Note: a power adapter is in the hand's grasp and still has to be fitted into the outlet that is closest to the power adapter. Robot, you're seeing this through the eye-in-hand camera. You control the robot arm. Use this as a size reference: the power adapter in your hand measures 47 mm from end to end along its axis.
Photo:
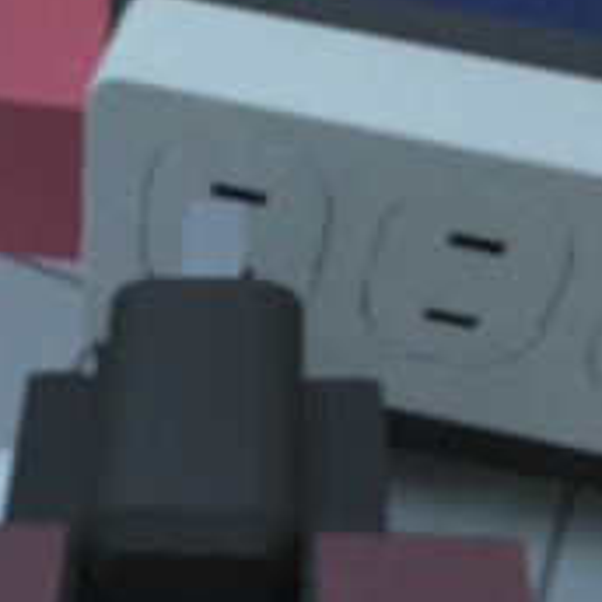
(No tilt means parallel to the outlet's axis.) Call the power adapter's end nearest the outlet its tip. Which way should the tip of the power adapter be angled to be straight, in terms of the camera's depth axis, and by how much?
Away from the camera, 4°
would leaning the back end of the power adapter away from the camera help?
no
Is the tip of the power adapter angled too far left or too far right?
Too far left
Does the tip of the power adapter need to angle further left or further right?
Further right
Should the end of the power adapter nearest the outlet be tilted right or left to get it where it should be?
right
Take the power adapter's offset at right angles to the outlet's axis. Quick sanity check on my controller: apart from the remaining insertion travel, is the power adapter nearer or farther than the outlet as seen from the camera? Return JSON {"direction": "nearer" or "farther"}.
{"direction": "nearer"}
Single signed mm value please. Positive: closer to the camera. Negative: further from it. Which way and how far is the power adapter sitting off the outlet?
8.5
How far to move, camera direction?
8.5 mm away from the camera.
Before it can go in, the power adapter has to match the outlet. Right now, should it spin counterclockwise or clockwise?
clockwise
